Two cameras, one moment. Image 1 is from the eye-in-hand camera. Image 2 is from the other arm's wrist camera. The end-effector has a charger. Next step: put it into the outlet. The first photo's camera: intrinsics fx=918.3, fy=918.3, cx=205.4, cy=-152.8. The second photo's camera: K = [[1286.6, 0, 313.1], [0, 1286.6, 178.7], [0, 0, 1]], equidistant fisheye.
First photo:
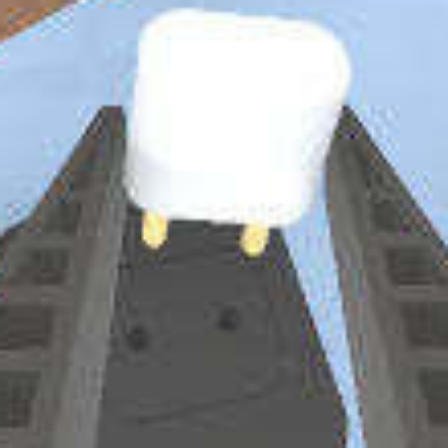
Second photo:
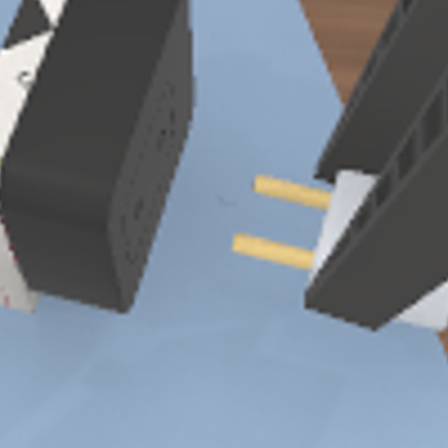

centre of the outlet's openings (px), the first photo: (184, 329)
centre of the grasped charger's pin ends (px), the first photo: (203, 241)
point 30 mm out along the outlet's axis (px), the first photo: (202, 241)
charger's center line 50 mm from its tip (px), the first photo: (245, 57)
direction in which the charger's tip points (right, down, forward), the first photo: [-0.14, 0.82, 0.55]
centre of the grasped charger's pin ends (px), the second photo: (244, 211)
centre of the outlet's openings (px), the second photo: (150, 173)
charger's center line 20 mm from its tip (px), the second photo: (328, 232)
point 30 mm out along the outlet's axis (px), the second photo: (275, 202)
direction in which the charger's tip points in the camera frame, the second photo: [-0.97, -0.24, 0.07]
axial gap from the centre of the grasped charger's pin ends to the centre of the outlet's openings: 23.1 mm
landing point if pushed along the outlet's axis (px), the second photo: (148, 189)
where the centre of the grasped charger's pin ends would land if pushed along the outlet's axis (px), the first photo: (189, 307)
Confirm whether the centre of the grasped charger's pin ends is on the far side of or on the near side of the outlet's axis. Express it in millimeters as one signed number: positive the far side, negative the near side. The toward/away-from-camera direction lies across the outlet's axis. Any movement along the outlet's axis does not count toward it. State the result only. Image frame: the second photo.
+2.7
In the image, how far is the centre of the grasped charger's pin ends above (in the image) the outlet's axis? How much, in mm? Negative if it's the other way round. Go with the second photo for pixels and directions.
-3.6
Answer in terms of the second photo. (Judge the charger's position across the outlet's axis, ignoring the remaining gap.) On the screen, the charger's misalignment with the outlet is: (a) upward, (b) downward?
(b) downward
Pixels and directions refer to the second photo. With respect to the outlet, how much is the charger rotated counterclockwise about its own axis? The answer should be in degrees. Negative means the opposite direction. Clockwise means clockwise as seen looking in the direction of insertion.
-15
